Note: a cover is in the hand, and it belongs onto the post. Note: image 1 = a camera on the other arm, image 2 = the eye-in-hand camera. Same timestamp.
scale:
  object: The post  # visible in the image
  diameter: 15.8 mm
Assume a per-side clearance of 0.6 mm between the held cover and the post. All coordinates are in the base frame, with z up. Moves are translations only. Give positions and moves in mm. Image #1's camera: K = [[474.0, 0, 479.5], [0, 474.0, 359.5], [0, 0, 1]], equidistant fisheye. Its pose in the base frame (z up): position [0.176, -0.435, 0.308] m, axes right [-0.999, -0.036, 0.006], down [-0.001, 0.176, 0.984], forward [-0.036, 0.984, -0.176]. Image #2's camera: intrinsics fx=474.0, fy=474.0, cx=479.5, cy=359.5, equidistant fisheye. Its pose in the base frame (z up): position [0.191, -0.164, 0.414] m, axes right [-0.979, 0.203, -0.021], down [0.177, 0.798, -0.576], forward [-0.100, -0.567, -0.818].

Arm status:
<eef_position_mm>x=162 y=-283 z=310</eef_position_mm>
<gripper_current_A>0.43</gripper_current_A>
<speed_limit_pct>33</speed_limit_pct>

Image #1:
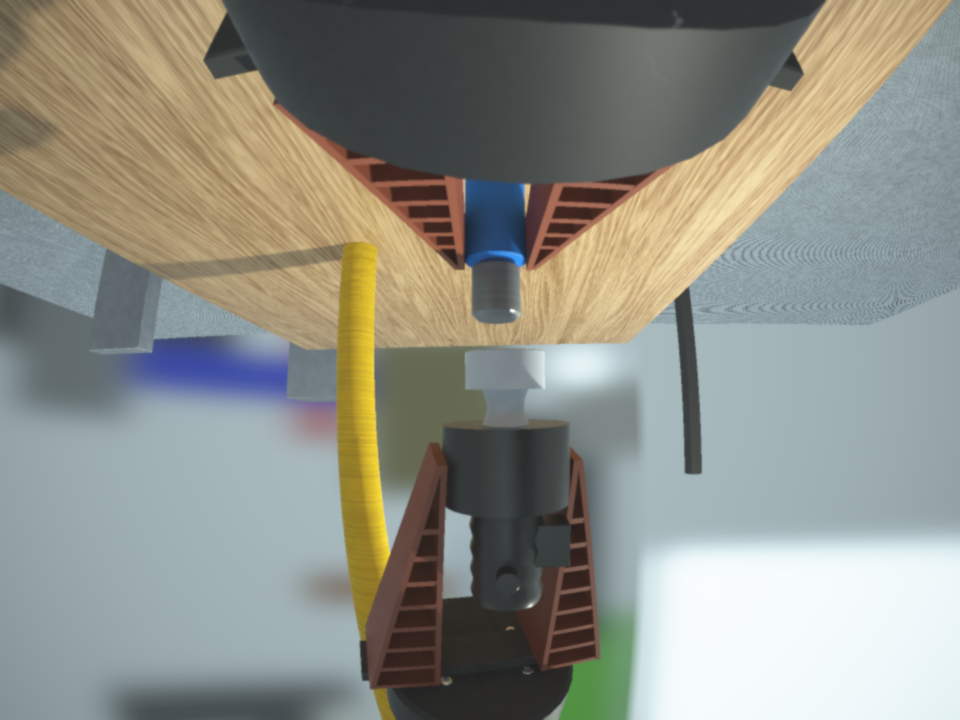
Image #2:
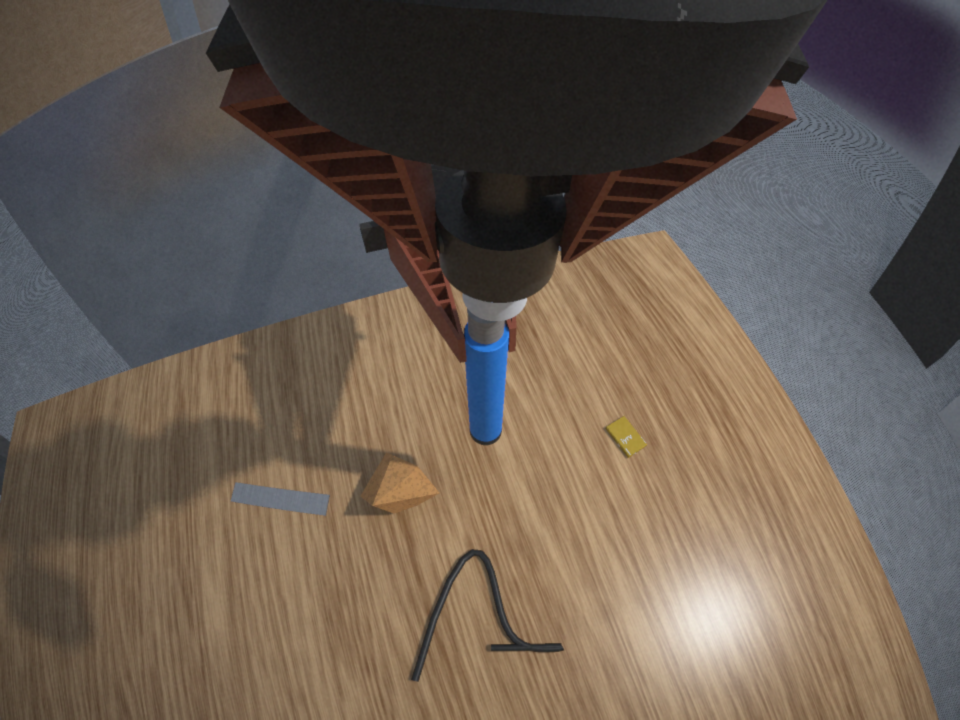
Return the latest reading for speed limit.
33%
